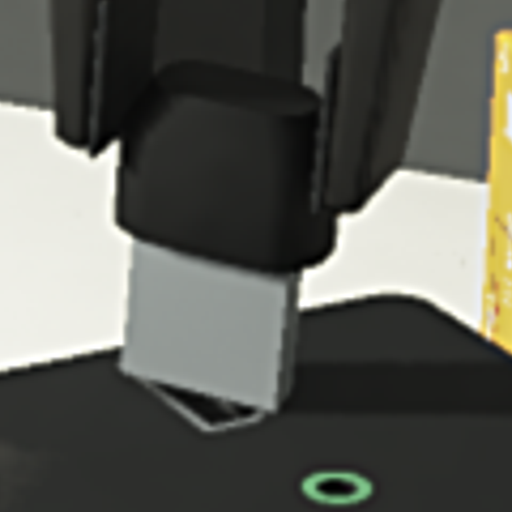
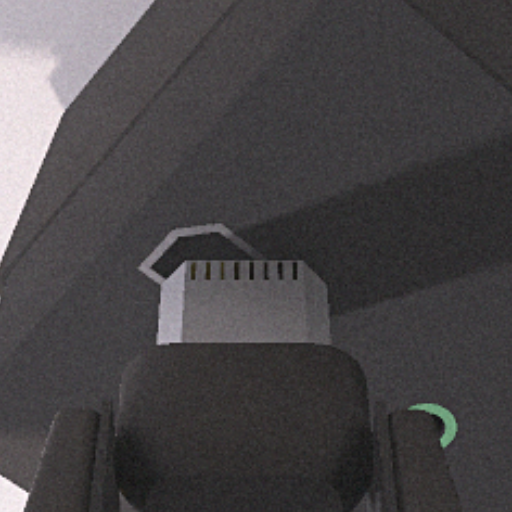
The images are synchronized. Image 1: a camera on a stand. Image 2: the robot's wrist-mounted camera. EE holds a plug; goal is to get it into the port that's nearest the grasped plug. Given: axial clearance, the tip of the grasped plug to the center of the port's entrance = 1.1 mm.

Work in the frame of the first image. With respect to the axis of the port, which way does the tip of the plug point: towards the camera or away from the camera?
away
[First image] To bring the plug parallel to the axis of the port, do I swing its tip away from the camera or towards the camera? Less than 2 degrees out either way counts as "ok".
towards
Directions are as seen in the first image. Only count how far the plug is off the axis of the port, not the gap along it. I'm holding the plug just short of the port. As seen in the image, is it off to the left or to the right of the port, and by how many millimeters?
To the right, 0.9 mm
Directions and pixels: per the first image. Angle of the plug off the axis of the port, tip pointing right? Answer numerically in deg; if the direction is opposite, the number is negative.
-3
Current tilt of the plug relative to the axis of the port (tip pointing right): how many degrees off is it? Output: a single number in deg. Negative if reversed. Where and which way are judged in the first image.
-3
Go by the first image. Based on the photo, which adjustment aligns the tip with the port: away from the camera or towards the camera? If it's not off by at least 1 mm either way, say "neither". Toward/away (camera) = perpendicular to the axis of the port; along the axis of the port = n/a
neither
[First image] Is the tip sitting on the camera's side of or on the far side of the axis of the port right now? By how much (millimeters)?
far side, 0.5 mm
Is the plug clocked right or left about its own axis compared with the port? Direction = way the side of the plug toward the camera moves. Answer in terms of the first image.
right
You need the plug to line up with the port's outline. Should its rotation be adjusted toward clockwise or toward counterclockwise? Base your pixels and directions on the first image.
It should be adjusted toward clockwise.
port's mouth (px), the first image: (202, 387)
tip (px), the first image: (211, 377)
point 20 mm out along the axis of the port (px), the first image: (208, 219)
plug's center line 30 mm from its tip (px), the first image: (233, 132)
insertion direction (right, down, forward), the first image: [-0.06, 0.96, 0.29]
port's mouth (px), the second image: (239, 290)
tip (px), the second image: (244, 290)
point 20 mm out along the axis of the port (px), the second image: (222, 395)
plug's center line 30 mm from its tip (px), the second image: (243, 473)
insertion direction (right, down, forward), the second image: [0.08, -0.59, 0.80]
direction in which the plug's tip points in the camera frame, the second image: [0.00, -0.64, 0.77]
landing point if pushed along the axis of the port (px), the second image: (244, 284)
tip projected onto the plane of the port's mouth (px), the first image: (210, 386)
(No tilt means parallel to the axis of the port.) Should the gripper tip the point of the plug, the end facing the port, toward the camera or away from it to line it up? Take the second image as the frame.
Away from it
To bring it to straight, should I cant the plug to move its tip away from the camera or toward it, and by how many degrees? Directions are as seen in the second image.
Tip away from the camera, 3°
